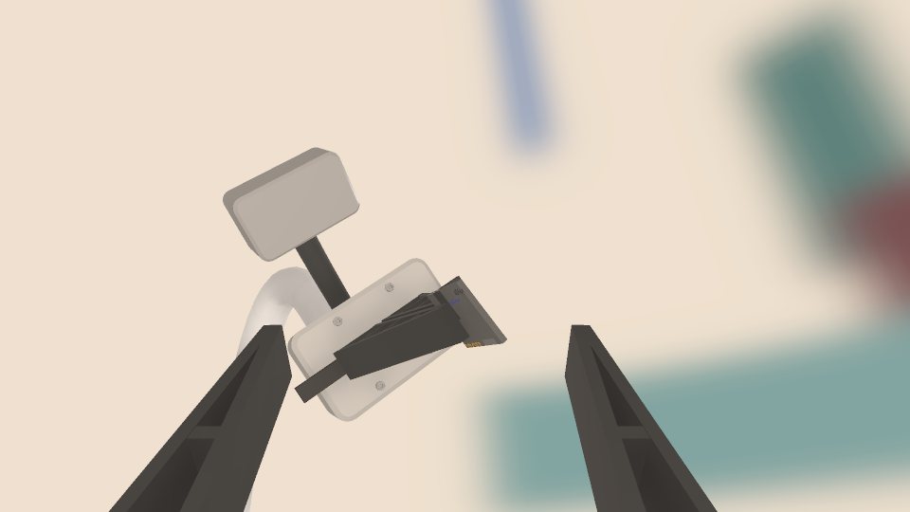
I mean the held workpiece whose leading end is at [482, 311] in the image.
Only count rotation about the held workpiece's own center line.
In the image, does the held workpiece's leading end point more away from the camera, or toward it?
toward
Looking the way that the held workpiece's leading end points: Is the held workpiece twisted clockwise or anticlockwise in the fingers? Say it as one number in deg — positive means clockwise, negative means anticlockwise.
4
